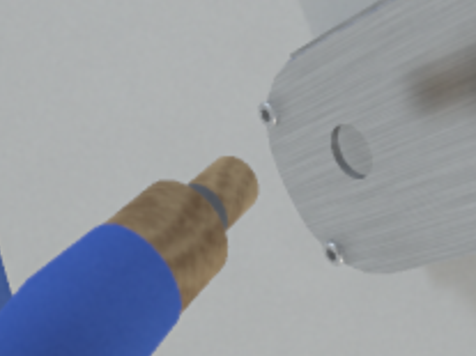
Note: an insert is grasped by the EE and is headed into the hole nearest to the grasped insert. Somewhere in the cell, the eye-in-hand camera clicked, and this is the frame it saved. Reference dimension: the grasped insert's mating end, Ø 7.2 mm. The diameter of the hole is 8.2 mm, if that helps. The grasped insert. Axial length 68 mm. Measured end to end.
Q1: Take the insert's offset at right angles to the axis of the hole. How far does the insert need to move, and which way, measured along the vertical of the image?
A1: 3.4 mm toward the bottom
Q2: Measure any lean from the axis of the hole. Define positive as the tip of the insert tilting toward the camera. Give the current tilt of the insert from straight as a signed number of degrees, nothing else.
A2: -19
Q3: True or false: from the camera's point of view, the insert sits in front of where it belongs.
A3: False
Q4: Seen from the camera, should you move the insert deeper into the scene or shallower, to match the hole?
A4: Shallower
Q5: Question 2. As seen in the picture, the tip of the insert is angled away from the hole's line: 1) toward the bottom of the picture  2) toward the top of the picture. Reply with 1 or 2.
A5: 2
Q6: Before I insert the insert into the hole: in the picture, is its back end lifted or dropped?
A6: Dropped
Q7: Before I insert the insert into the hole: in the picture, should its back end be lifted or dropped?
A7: Lifted
